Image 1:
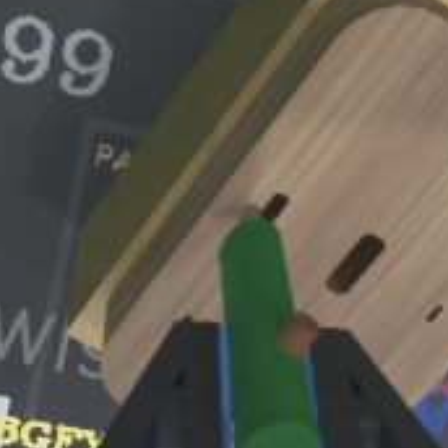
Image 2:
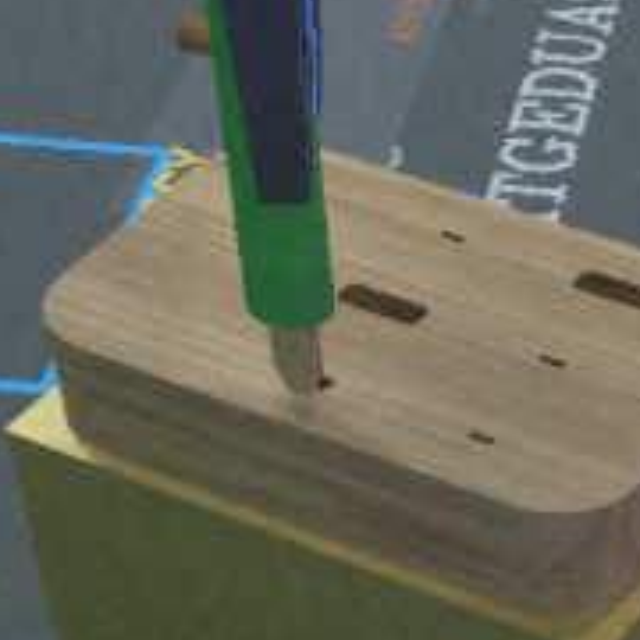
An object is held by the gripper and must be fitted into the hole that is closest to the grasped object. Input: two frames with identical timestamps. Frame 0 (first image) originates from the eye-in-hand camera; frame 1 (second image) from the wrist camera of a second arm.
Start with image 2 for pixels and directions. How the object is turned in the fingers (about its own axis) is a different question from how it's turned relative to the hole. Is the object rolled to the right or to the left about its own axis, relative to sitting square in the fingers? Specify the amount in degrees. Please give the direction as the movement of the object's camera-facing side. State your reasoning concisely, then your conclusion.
Across its tip, its midline runs from x=290, y=389 to x=310, y=395
Square in the fingers, that would run from x=289, y=392 to x=312, y=392
So it's rolled about 26° to the left
Answer: 26° left
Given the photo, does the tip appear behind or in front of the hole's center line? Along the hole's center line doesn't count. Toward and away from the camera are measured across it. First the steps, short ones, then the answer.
Image 2: tip at x=300, y=392, hole at x=306, y=376
Image 1: tip at x=245, y=211, hole at x=270, y=212
Let g be the gap along the axis, d the offset away from image 2's camera, and s the offset to the right in image 2
s ≈ -0.7 mm
In image 2 it looks -1.4 mm out along the axis: 0.8 g + 0.6 d = -1.4
In image 1 it looks -3.1 mm across the axis (right is positive): 0.99 d - 0.12 s = -3.1
Solving: g = 0.7 mm, d = -3.2 mm
Answer: in front
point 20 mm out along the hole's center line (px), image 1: x=285, y=297
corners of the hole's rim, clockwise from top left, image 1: x=277, y=191, x=291, y=200, x=264, y=233, x=250, y=225
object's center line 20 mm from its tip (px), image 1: x=256, y=296
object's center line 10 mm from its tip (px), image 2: x=290, y=303
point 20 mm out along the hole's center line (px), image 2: x=285, y=192
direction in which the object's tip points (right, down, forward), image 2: [-0.01, 0.68, 0.73]
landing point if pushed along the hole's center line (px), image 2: x=301, y=397
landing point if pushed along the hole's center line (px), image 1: x=245, y=209
